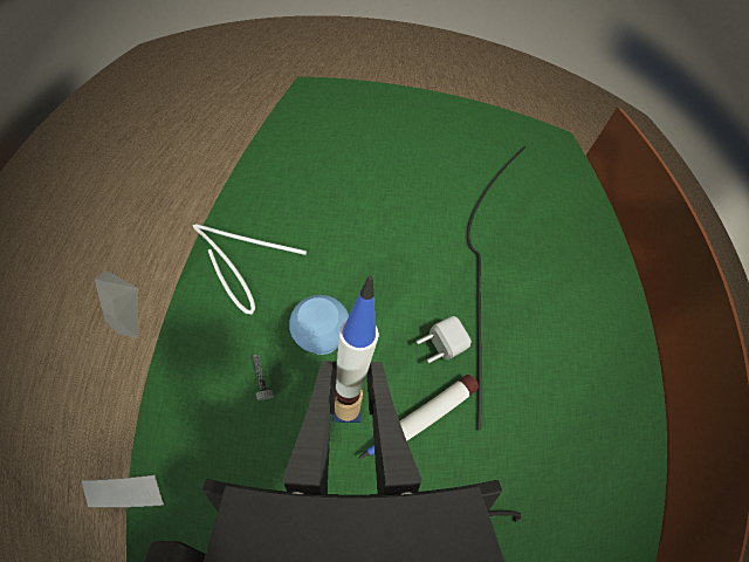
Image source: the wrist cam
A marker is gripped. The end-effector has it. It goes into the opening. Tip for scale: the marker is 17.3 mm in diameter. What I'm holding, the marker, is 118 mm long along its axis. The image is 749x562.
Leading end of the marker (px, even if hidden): [347, 391]

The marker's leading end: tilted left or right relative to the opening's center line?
Left

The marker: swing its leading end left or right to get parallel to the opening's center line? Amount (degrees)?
Right, 3°
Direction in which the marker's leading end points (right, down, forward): [-0.14, 0.64, 0.76]
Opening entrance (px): [347, 393]
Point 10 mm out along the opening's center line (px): [347, 389]

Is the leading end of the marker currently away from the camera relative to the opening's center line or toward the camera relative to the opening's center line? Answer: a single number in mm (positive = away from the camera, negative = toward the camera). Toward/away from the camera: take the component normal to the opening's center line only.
-1.0
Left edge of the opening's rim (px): [334, 392]

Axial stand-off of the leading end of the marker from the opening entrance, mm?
Can't tell exactly from this far: roughly 3 to 26 mm. A closer look would help.

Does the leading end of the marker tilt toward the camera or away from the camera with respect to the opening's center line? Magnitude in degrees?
Toward, 1°
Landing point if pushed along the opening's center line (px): [347, 394]
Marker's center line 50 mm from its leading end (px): [353, 361]
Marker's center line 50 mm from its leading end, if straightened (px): [348, 362]
